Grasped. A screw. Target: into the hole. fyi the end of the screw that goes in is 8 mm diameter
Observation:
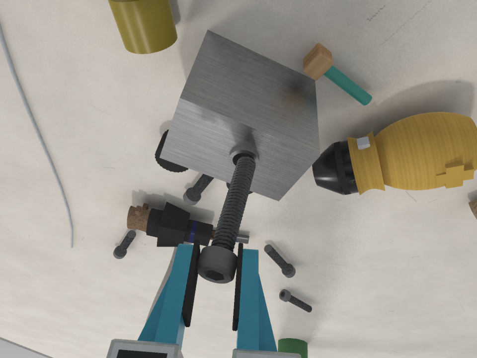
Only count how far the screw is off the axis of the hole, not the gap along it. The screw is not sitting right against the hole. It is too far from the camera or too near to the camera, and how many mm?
Too near to the camera, by 2 mm.
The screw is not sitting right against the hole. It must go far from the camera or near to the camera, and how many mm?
Far from the camera, by 2 mm.
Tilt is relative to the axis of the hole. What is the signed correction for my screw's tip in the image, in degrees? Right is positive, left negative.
-6°
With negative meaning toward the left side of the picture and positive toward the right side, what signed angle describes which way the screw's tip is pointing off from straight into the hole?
+6°
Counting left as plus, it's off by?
-1 mm
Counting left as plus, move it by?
1 mm
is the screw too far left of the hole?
no
